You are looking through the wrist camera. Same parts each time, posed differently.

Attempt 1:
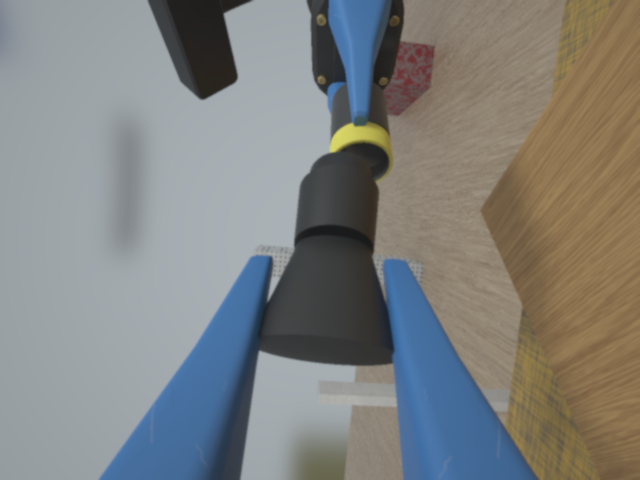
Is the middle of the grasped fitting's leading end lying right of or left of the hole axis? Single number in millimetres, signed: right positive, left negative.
-8.2
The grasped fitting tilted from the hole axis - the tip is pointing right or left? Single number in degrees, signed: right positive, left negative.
4
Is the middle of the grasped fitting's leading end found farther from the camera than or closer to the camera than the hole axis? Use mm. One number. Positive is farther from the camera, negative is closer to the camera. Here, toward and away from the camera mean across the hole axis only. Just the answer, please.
-10.5
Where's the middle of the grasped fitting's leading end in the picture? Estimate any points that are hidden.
(340, 174)

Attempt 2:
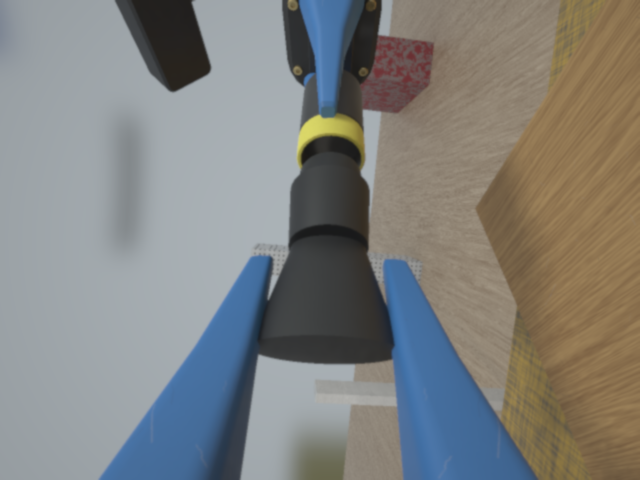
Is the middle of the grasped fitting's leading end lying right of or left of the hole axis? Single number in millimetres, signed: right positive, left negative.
0.0
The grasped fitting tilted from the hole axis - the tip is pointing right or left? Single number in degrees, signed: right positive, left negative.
0
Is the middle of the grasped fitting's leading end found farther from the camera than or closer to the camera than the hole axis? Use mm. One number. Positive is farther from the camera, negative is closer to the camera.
0.0
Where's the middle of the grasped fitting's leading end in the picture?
(330, 174)

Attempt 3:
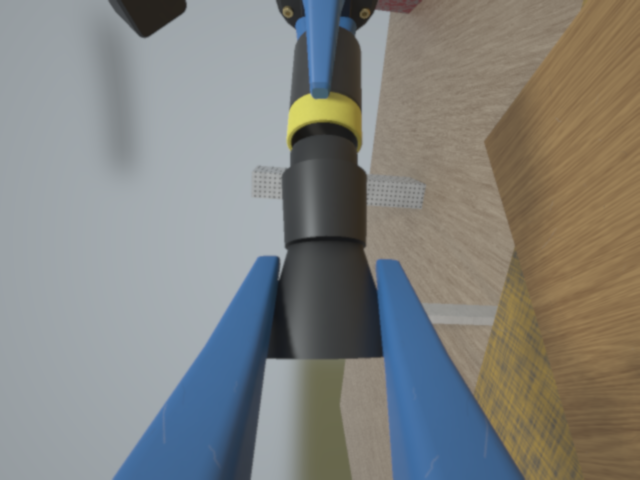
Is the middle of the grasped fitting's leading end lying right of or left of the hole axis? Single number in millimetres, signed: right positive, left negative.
-0.1
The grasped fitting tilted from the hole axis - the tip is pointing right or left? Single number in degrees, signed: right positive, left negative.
-3
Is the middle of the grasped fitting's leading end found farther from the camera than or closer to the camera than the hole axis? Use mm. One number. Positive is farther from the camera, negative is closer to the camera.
-2.3
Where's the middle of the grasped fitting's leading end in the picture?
(323, 152)

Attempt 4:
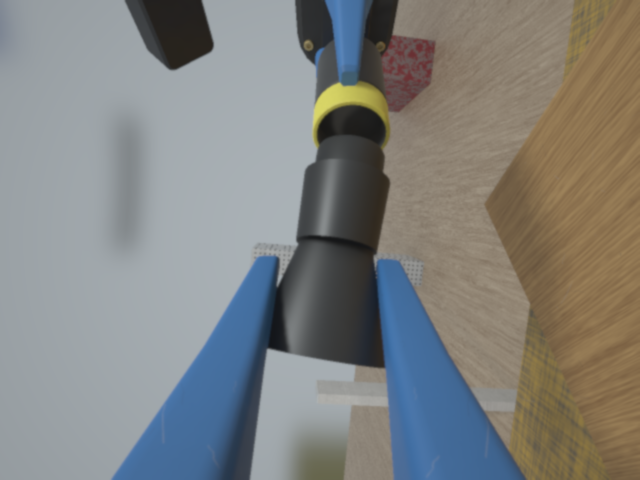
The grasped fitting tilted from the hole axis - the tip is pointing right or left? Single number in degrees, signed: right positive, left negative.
9
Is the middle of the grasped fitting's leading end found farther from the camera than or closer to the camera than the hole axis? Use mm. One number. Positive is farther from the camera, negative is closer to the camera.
2.3
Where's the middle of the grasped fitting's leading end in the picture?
(351, 152)

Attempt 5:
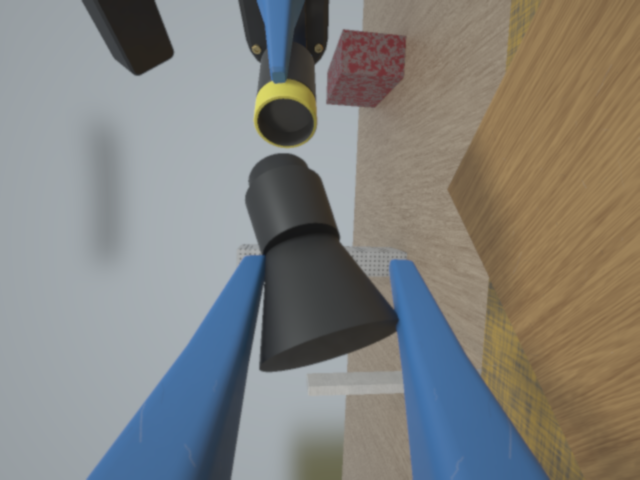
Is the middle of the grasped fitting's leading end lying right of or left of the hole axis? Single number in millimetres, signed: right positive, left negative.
-1.9
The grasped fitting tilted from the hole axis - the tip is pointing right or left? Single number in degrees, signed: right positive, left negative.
-15
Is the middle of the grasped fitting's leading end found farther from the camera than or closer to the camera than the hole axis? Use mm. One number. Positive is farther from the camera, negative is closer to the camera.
0.7
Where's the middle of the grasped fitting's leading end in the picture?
(278, 175)

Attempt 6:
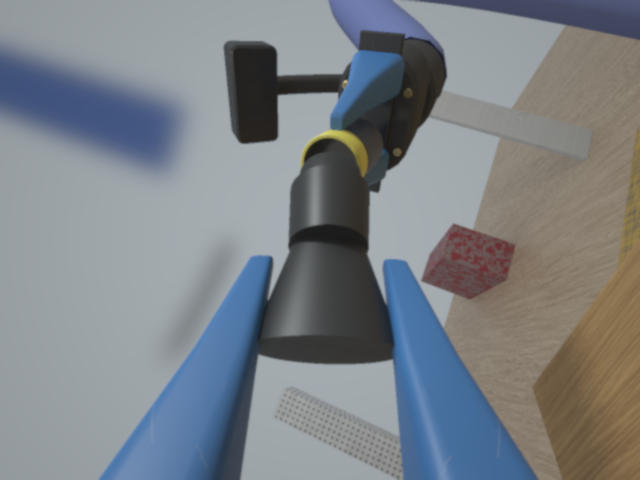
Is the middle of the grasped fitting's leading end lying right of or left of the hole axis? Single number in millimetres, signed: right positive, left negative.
5.0
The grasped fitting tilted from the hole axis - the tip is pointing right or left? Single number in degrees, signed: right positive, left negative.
-16
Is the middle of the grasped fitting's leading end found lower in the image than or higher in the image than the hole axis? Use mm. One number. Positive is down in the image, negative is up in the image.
-1.1
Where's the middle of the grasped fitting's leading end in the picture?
(330, 174)
